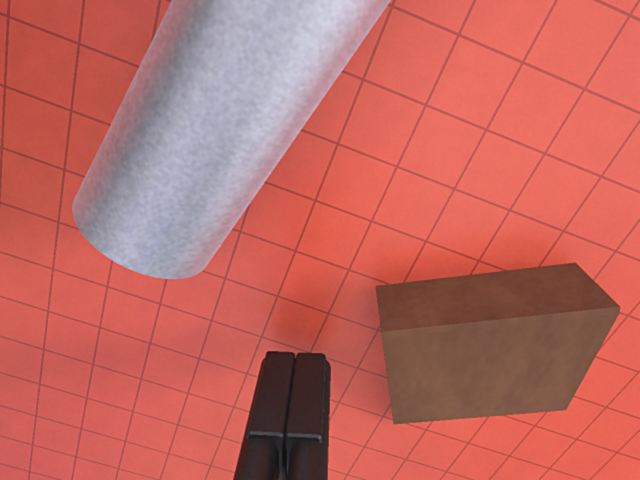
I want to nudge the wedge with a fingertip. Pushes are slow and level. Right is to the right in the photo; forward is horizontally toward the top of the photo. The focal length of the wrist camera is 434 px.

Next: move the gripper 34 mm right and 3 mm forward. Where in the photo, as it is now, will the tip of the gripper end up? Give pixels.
(409, 373)

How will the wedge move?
It slides along with almost no turn.

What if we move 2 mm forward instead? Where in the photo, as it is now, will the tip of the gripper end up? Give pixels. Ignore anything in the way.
(295, 370)

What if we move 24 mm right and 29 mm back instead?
(370, 444)
